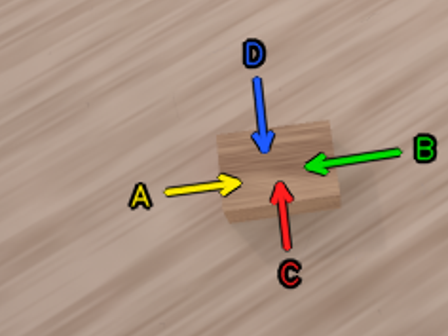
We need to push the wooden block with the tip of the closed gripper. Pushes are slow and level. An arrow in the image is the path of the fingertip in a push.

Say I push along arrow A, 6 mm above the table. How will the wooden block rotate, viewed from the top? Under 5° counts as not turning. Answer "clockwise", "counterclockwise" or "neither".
neither
